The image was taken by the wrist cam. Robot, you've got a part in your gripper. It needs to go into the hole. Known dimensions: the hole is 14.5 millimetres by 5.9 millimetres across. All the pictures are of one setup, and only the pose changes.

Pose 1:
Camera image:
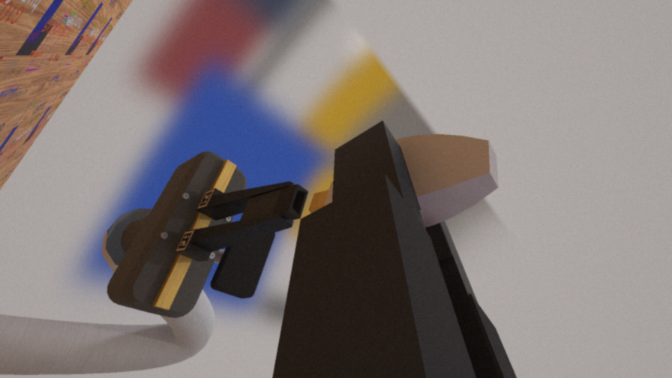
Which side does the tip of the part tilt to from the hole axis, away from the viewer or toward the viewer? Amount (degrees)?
0°
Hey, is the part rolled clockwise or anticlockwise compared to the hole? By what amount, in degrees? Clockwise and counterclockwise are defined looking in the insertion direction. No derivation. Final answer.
clockwise, 3°
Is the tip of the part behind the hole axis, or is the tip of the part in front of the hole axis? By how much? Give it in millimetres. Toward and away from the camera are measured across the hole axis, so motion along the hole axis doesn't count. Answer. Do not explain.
in front, 2.4 mm
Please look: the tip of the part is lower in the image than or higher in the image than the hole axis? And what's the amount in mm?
lower, 3.4 mm

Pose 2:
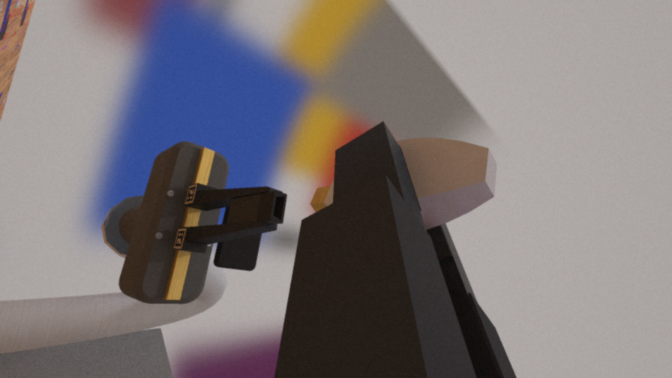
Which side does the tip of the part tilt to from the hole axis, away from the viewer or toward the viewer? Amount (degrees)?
away, 2°
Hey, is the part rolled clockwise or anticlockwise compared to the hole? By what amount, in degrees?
clockwise, 20°
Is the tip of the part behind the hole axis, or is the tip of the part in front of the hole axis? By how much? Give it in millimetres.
behind, 4.2 mm
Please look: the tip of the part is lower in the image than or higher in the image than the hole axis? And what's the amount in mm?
higher, 1.7 mm

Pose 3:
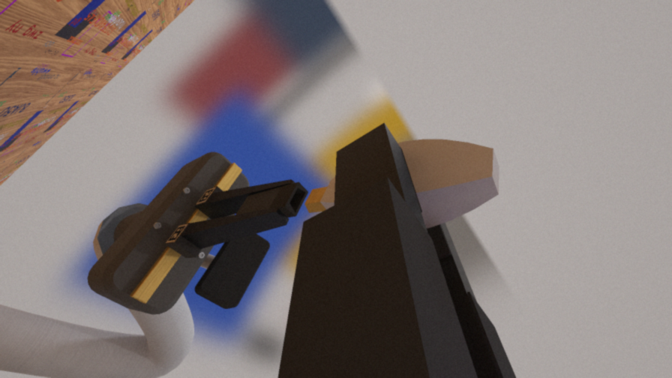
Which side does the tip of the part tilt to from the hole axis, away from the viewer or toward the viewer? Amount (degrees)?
toward, 2°
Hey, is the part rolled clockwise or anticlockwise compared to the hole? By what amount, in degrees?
clockwise, 2°
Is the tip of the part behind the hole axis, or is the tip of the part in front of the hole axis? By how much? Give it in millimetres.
in front, 1.6 mm
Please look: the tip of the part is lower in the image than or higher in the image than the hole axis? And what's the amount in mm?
lower, 2.0 mm

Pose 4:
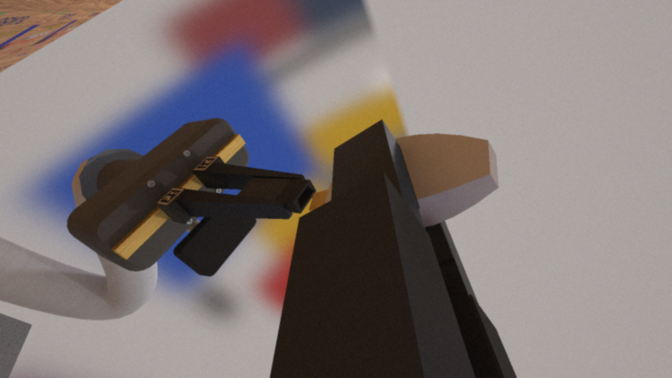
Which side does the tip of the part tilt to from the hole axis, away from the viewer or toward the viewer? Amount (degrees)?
away, 6°
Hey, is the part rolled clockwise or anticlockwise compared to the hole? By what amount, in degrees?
anticlockwise, 15°
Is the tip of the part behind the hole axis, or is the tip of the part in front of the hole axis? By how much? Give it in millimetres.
in front, 2.6 mm
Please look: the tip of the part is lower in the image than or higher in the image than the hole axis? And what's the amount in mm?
lower, 3.6 mm

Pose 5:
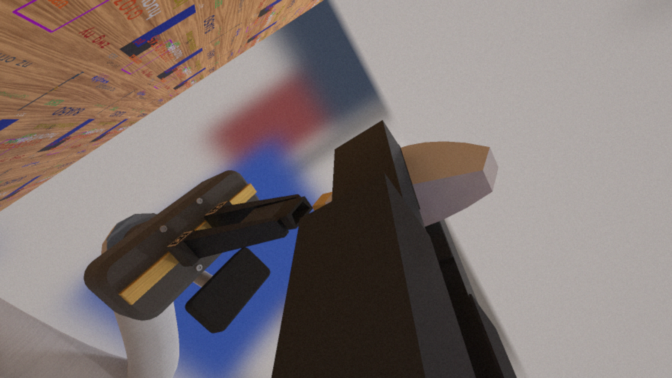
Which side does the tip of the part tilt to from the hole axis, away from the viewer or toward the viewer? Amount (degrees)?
away, 4°
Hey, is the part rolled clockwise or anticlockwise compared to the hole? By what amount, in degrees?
anticlockwise, 2°
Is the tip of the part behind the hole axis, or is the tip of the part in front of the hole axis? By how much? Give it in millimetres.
behind, 5.2 mm
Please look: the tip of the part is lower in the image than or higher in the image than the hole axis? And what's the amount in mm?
higher, 2.1 mm

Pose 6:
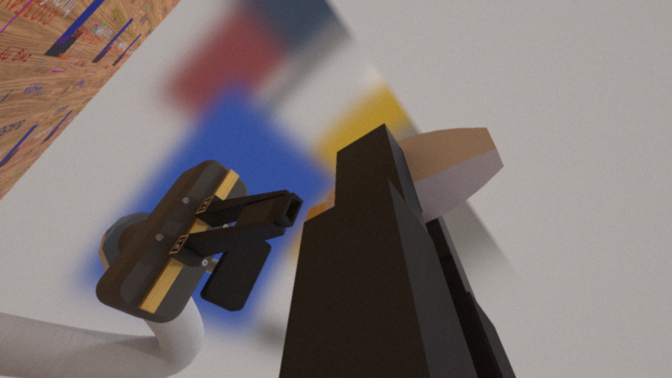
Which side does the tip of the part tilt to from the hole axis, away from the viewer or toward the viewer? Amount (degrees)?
toward, 11°
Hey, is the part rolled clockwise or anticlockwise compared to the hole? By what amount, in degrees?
clockwise, 6°
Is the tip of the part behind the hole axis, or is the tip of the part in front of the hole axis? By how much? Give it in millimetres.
in front, 8.0 mm
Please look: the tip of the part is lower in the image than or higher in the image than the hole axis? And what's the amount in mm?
lower, 6.8 mm

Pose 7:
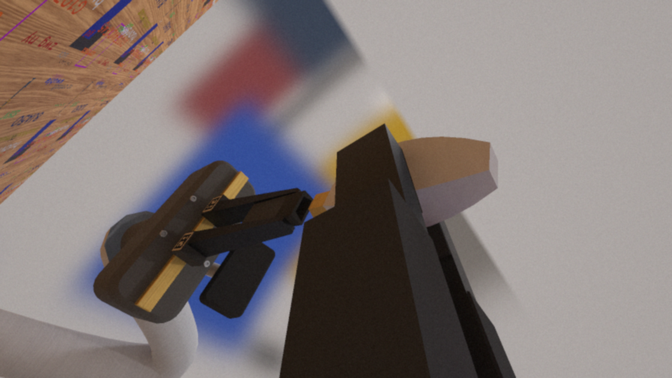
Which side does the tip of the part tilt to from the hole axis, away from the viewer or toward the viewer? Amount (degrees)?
0°
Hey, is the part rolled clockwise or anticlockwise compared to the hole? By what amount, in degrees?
0°
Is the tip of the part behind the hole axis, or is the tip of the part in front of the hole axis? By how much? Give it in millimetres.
0.0 mm
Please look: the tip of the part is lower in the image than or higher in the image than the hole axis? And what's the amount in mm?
0.0 mm

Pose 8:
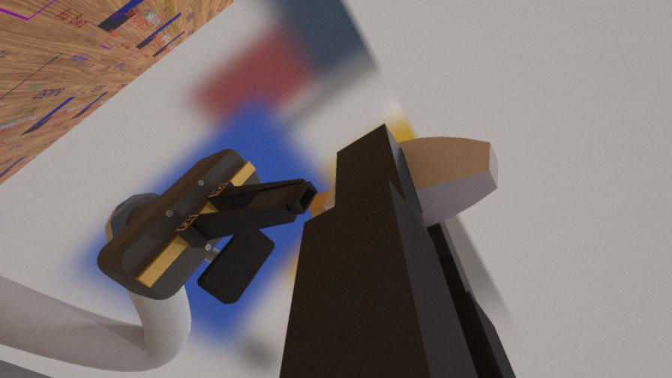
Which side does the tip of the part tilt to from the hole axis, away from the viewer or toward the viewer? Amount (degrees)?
0°
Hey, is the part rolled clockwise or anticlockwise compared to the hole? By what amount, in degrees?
anticlockwise, 4°
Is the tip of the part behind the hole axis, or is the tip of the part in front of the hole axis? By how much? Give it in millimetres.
in front, 5.4 mm
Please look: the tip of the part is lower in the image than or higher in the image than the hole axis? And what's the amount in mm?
lower, 4.5 mm
